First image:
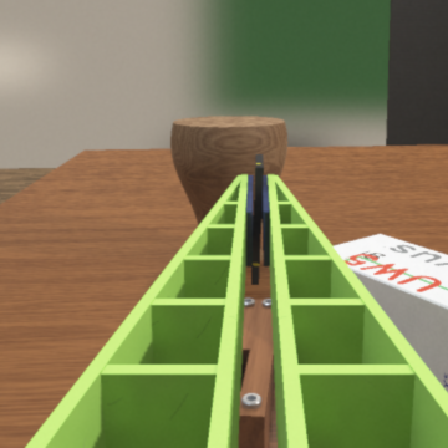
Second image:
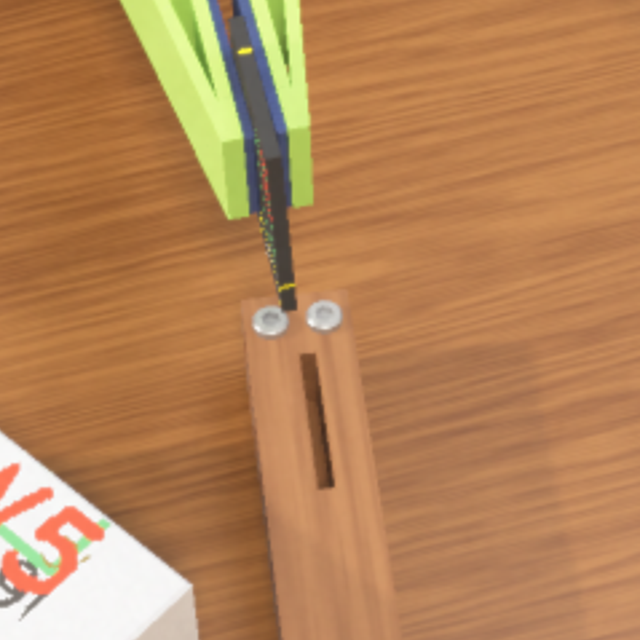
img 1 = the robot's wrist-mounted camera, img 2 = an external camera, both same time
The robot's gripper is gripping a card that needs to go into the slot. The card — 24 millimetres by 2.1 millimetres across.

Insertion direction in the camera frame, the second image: [0.09, 0.57, 0.82]
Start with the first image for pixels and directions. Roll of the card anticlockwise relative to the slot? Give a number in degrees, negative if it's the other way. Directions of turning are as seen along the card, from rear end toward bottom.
5
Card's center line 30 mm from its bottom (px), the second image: (255, 95)
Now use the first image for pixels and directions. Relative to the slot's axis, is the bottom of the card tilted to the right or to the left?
Left
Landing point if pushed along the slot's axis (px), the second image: (279, 389)
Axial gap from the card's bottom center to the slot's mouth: 34.1 mm
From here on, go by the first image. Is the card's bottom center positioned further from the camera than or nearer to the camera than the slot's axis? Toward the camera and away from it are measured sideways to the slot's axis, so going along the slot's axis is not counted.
Nearer
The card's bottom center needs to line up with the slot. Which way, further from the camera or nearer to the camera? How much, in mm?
Further, 6.4 mm
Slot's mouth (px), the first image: (241, 368)
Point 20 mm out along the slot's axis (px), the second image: (314, 336)
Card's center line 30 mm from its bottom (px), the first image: (259, 167)
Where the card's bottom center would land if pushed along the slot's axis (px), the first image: (255, 379)
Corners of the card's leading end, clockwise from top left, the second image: (247, 177), (262, 174), (297, 310), (282, 313)
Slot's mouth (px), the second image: (317, 418)
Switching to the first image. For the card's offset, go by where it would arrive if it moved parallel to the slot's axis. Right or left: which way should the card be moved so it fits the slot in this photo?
left
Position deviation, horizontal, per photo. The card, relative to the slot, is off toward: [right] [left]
Right
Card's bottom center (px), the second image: (272, 242)
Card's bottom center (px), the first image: (255, 270)
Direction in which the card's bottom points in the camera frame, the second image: [0.13, 0.54, 0.83]
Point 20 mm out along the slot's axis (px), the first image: (241, 307)
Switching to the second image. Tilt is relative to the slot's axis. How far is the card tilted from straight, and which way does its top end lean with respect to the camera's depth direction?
2 degrees, top end toward the camera
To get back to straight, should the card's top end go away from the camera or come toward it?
Away
